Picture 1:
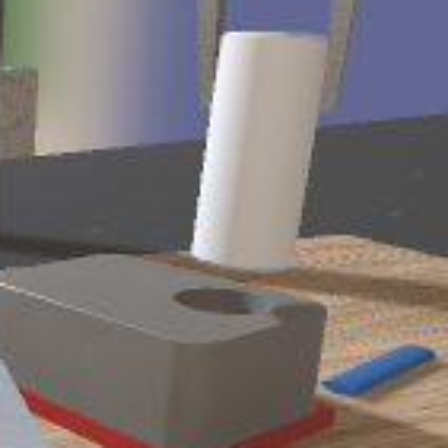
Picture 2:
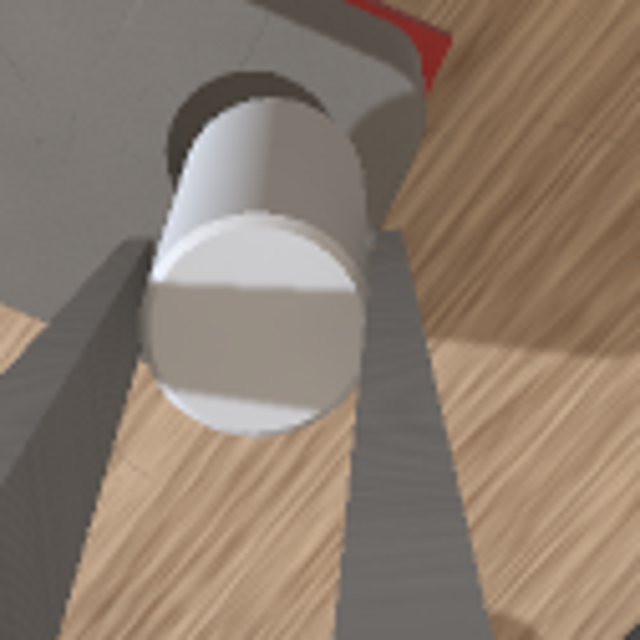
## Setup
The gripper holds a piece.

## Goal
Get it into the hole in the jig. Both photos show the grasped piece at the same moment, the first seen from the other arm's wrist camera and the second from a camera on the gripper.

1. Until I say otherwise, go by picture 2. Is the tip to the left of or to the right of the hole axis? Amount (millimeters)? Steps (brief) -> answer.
Tip at [274, 184], hole at [253, 155]
Gap along the axis ≈ 11.2 mm
Pushed straight in, it lands at [278, 161]
Its miss has a component of 26.1 px to the right
Scale that way ≈ 6.82 px/mm
Offset = 26.1 / 6.82 = 3.8 mm
Final answer: right, 3.8 mm
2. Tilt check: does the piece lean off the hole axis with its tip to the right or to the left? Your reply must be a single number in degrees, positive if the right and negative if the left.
-1
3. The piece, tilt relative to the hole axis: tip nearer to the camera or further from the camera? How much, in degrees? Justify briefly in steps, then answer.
Tip at [274, 184]
50 mm back along its center line: [260, 307]
If it were straight, that would be at [245, 323]
The difference has a component of 19.2 px nearer to the camera
At about 8.46 px/mm, that's 19.2 / 8.46 = 2.3 mm
Its rear end leans asin(2.3 / 50) = 3° that way, so its tip points further from the camera
Final answer: further, 3°
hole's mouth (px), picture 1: [222, 300]
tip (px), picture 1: [240, 262]
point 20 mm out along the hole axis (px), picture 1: [230, 227]
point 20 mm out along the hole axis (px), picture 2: [242, 198]
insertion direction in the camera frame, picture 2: [0.00, -0.29, 0.96]
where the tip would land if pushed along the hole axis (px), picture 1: [236, 303]
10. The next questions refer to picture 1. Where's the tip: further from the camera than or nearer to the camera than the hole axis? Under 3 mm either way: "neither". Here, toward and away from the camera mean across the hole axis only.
neither
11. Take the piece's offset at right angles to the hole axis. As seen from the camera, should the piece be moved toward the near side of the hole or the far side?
far
